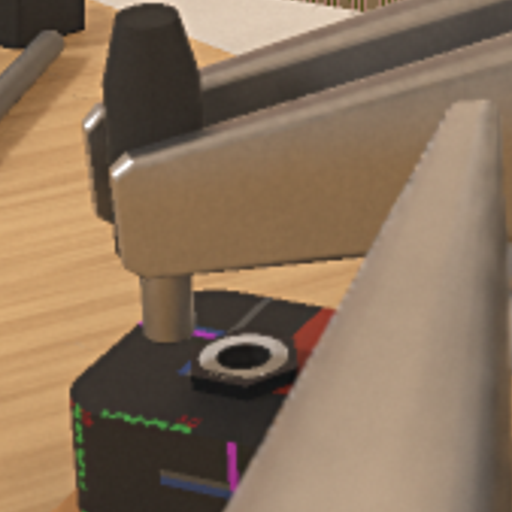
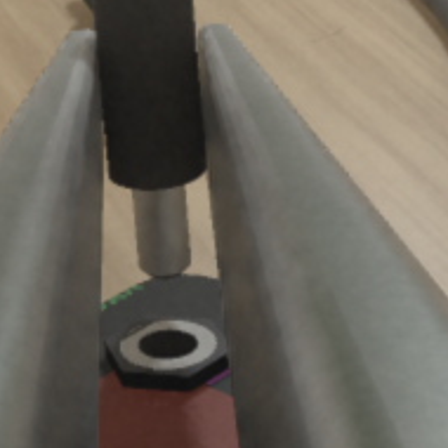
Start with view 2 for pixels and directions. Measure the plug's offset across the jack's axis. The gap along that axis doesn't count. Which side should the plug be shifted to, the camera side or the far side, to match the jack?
The camera side, 7.9 mm.

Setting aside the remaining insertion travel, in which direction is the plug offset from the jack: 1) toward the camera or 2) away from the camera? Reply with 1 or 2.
2

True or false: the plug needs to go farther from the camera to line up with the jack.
False

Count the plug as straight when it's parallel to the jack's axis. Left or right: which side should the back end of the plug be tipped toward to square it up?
Right

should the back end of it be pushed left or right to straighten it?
right

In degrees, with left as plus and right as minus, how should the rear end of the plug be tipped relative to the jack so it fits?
-2°
